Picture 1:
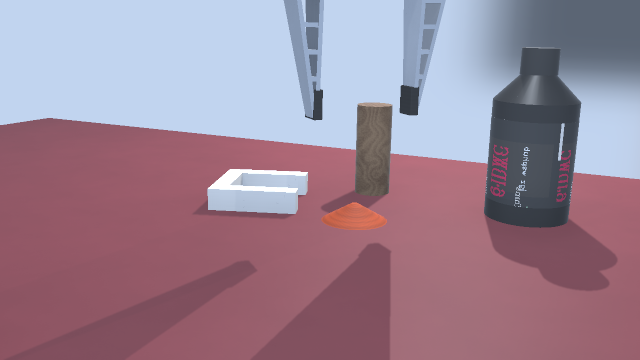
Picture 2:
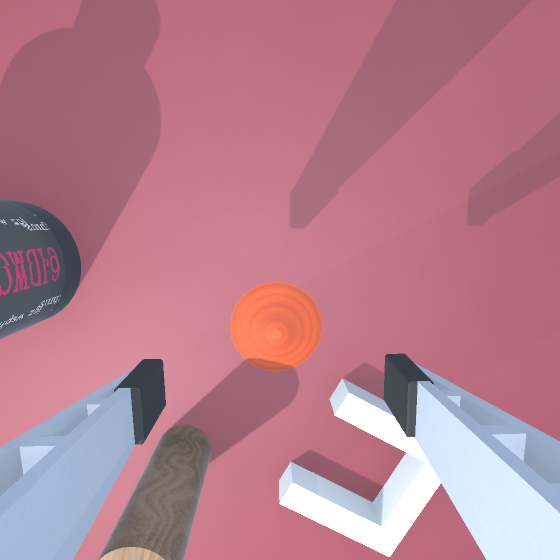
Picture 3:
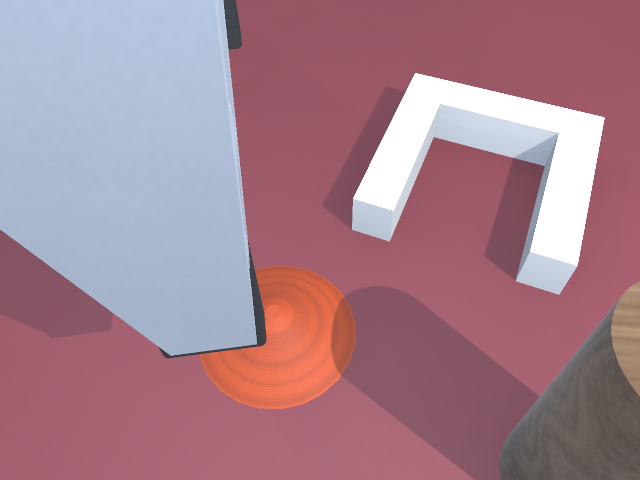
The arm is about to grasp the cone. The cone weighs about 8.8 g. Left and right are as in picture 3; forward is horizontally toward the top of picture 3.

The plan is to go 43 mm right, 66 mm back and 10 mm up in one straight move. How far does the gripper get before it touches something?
All the way
